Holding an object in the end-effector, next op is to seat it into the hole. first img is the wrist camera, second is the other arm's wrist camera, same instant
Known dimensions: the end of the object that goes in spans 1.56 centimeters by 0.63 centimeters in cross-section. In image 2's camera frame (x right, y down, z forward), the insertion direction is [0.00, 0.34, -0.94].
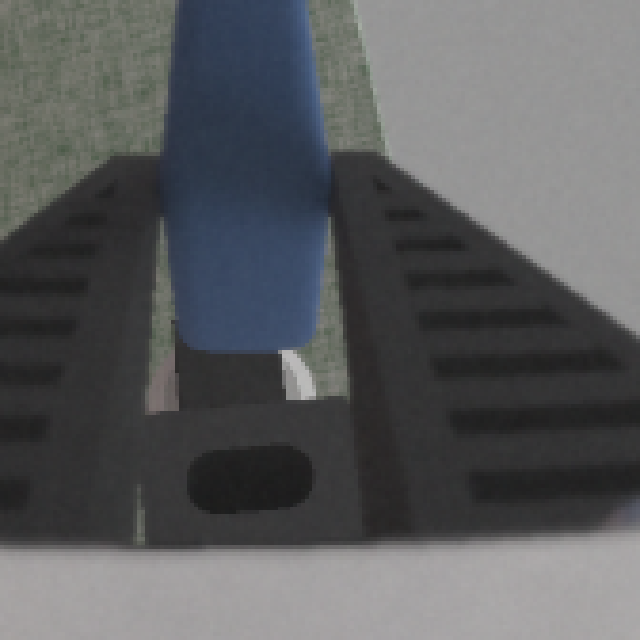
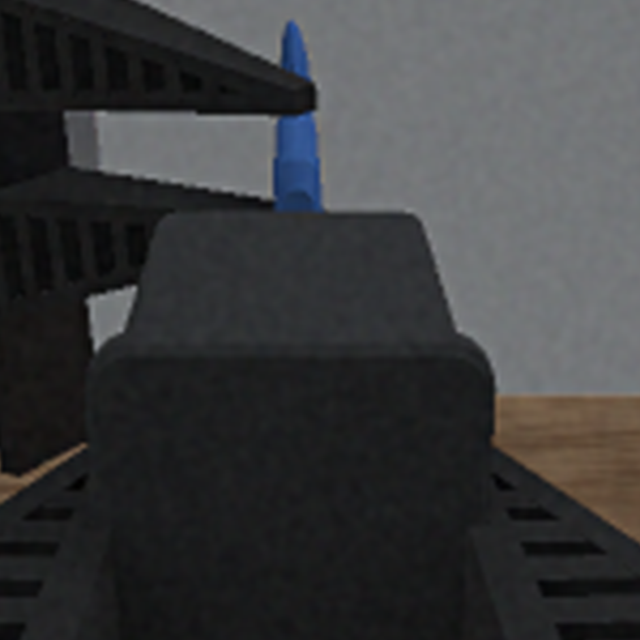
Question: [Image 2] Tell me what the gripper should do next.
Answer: Roll the object 4.6 degrees anticlockwise, as seen from its tail end. Then guide it straight in.
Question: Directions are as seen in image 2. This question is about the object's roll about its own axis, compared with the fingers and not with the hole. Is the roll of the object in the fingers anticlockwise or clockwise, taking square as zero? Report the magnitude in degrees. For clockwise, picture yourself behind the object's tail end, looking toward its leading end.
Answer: 0.0 degrees
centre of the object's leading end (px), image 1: [247, 337]
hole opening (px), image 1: [250, 479]
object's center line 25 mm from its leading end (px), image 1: [245, 244]
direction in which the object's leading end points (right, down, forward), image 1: [0.04, 0.53, 0.85]
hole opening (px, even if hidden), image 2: [290, 385]
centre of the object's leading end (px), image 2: [299, 224]
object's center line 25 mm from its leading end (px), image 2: [298, 179]
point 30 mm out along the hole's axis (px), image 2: [290, 288]
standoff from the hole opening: 57.3 mm
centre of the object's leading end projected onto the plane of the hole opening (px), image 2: [303, 385]
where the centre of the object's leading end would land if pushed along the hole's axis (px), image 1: [249, 471]
